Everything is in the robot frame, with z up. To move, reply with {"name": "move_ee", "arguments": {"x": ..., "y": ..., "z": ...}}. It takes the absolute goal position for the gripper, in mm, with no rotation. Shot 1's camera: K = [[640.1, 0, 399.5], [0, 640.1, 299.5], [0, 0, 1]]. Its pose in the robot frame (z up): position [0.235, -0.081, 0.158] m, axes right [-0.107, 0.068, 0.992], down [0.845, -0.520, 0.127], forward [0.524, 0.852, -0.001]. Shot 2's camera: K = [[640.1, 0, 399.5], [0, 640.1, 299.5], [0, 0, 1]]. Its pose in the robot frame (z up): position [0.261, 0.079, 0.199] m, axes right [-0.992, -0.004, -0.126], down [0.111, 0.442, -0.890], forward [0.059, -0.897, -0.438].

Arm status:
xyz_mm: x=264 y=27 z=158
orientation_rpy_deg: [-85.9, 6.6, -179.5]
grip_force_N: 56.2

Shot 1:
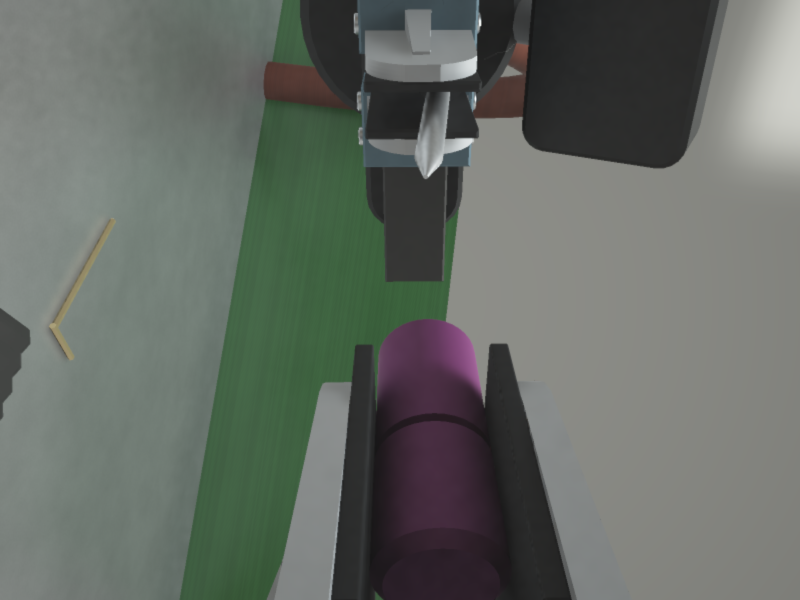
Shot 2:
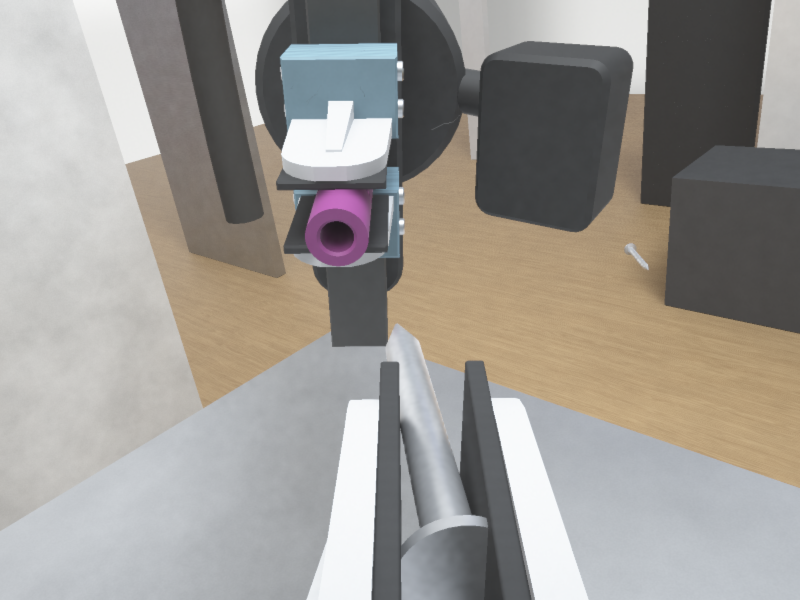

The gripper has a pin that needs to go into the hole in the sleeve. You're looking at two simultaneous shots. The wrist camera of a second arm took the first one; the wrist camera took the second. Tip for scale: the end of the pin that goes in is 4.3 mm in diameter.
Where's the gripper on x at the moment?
264
